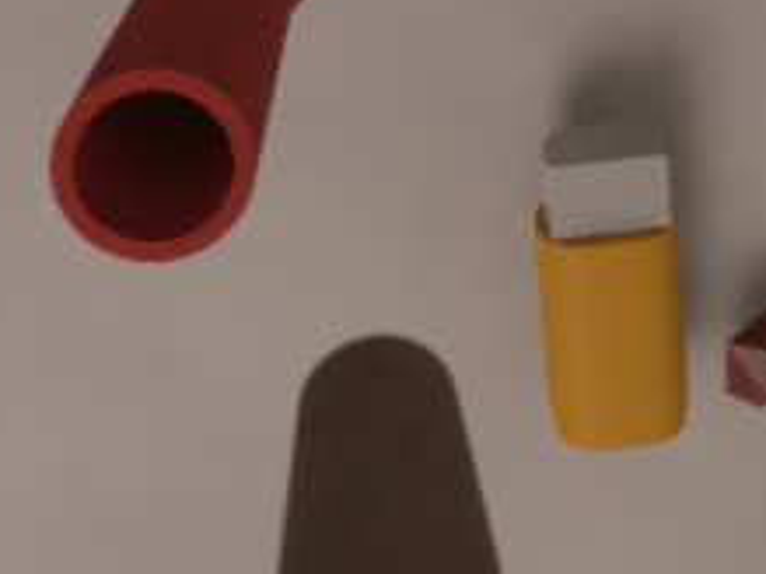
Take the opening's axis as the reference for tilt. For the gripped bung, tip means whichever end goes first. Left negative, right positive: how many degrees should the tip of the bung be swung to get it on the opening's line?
2°
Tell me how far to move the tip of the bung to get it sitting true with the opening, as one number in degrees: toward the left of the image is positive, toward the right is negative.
-2°
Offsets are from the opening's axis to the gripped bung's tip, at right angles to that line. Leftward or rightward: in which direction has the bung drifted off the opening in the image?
Rightward
